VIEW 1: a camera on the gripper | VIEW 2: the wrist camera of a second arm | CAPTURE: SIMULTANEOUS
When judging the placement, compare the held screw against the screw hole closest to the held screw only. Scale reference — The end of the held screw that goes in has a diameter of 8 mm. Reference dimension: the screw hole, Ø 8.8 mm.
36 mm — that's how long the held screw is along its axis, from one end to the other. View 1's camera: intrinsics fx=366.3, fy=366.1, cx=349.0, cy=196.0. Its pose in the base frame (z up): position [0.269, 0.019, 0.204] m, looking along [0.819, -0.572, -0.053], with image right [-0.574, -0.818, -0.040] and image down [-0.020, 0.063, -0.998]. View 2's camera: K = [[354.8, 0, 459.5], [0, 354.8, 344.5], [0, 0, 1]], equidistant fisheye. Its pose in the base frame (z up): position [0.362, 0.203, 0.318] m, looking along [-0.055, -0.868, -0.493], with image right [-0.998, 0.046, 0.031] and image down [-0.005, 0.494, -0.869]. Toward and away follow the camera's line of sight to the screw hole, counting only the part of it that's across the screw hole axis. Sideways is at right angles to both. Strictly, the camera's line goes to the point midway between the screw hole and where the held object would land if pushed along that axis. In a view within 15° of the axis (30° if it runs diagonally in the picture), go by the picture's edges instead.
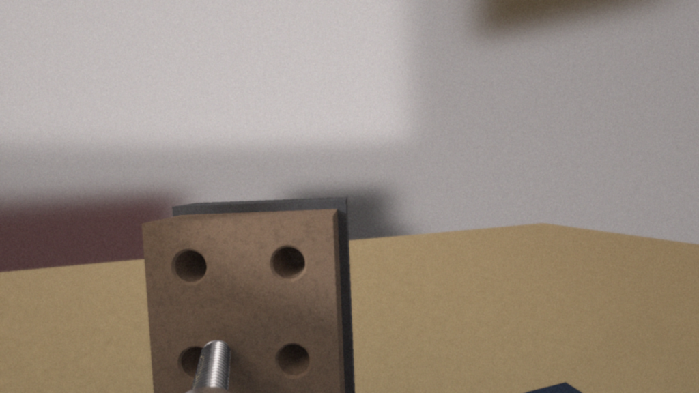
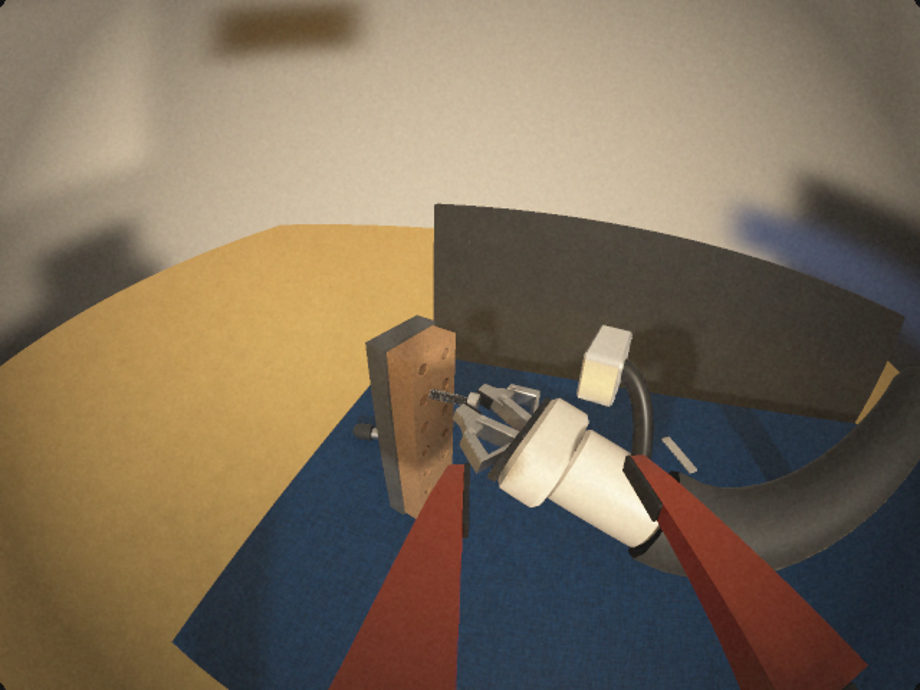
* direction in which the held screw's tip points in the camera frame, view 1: [-0.27, -0.06, 0.96]
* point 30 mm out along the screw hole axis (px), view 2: (458, 416)
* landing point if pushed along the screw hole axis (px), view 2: (429, 392)

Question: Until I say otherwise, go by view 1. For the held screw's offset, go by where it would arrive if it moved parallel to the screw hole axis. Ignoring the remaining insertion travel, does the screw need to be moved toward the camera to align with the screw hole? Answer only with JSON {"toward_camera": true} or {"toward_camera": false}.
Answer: {"toward_camera": false}
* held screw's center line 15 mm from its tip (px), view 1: (210, 384)
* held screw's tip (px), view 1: (216, 353)
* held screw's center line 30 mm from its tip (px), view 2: (469, 402)
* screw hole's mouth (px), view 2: (424, 400)
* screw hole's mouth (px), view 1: (195, 363)

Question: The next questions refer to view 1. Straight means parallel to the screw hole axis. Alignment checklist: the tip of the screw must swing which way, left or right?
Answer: right

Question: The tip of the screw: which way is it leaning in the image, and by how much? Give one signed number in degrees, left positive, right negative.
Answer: 13°
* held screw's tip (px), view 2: (430, 393)

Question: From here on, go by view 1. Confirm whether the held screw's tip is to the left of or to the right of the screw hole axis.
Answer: right
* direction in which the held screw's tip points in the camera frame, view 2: [-0.96, -0.18, 0.23]
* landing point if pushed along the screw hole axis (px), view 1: (217, 351)
